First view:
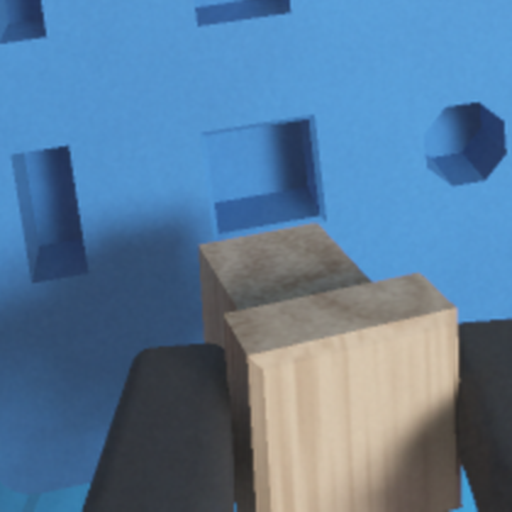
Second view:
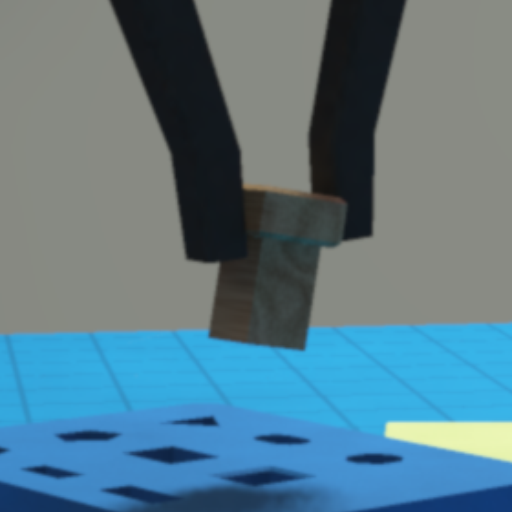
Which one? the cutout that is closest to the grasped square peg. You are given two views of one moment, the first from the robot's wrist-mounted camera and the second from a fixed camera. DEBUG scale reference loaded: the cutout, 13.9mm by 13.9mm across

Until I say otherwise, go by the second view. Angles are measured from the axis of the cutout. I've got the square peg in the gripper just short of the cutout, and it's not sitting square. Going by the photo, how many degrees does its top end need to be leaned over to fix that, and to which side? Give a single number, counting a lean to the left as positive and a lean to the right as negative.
8°
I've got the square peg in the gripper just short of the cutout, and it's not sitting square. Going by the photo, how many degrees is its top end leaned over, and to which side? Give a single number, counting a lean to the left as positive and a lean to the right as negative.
-8°
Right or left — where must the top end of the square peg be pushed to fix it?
It must be pushed to the left.
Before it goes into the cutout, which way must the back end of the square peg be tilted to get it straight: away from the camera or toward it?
The back end must be tilted 7° toward the camera.
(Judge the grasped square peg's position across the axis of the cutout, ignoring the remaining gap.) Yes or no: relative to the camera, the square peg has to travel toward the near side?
No
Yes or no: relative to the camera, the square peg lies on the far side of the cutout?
No
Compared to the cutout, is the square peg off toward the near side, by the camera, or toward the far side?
Toward the near side, 4 mm.
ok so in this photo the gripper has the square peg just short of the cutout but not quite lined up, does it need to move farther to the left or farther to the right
farther to the right
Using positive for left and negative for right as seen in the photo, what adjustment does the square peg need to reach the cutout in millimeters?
-1 mm
